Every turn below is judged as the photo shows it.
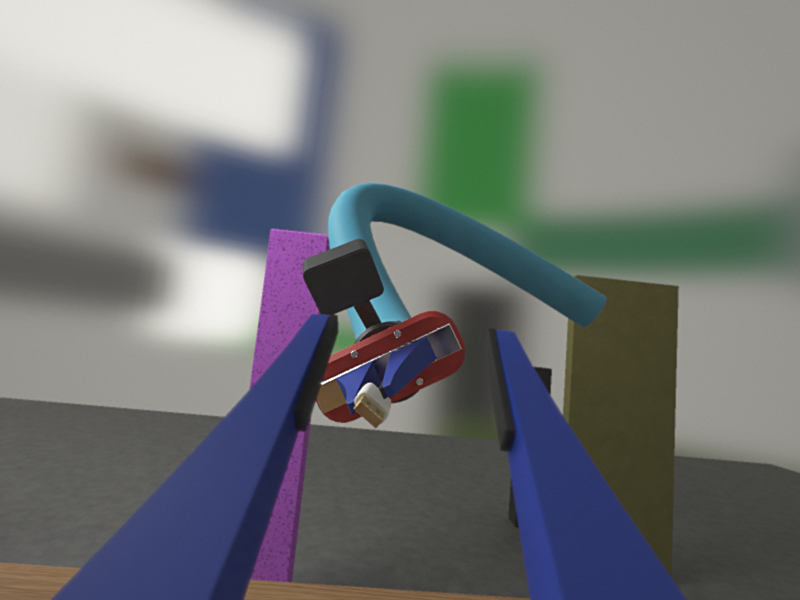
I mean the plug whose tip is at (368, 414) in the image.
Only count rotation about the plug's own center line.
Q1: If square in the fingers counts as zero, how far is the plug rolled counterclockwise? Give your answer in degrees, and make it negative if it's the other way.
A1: 24
